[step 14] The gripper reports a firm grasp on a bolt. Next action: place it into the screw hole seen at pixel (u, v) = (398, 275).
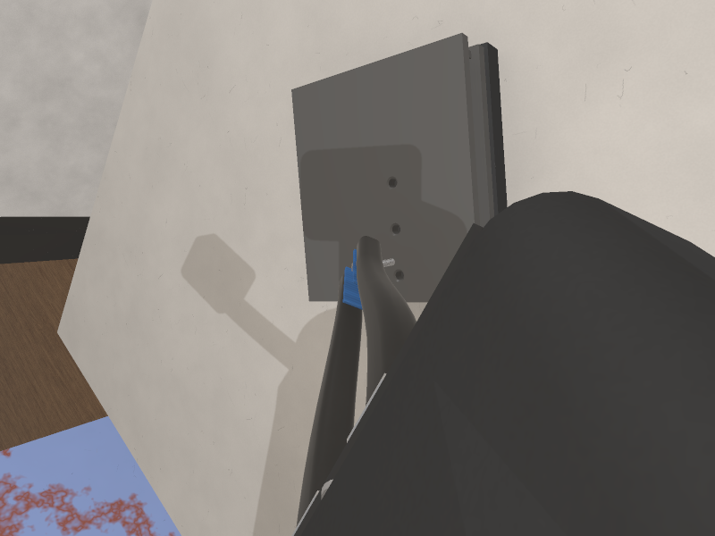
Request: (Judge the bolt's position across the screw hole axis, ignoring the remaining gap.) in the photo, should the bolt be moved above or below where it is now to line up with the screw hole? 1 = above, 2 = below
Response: 2

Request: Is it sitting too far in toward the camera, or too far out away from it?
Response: Too far in toward the camera

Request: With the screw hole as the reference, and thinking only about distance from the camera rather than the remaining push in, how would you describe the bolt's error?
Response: Closer to the camera than the target

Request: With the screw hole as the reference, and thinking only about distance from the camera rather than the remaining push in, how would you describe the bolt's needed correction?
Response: Further from the camera
